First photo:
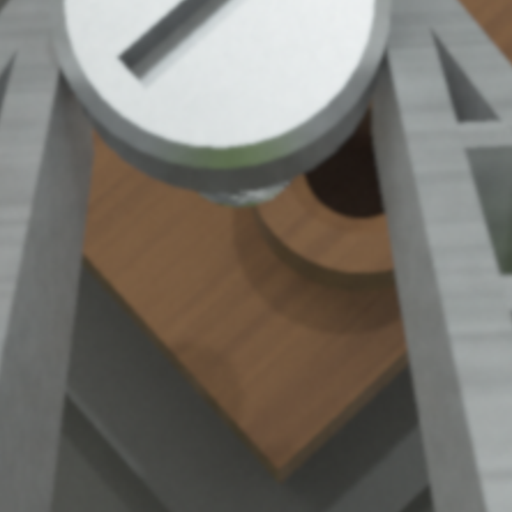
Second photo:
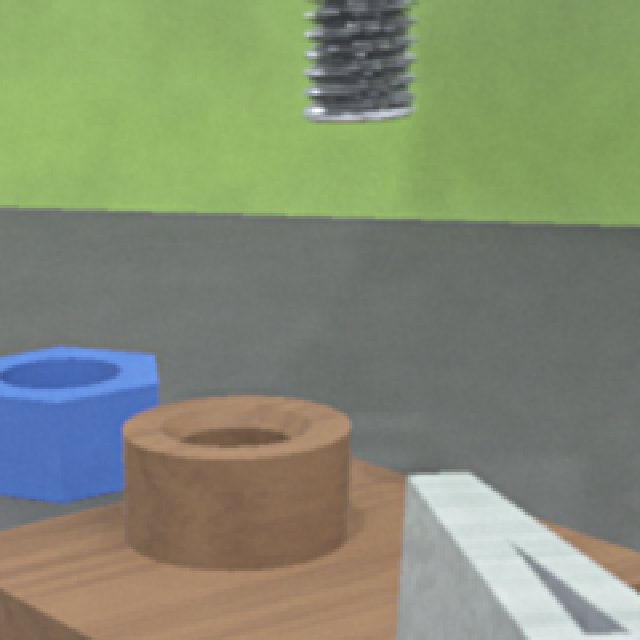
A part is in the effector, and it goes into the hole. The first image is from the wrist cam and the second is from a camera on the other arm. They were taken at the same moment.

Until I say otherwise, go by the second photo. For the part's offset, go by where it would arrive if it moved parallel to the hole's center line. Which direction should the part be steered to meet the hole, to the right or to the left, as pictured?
It should be steered to the left.
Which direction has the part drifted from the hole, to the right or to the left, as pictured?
It has drifted to the right.
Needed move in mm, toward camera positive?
5.6 mm
